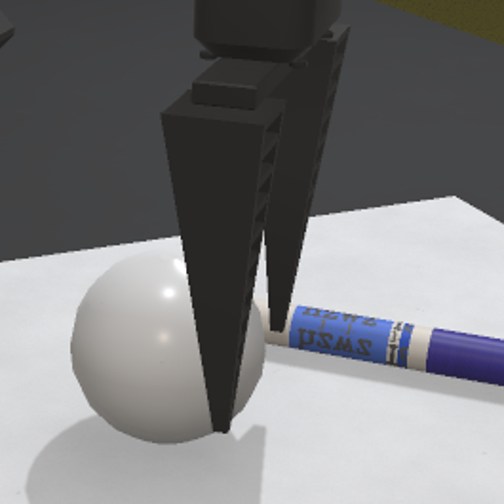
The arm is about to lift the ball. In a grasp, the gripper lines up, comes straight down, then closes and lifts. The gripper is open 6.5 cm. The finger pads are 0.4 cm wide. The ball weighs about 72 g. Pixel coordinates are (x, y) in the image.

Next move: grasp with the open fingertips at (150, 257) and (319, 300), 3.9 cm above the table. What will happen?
The fingers miss it, and close on air.
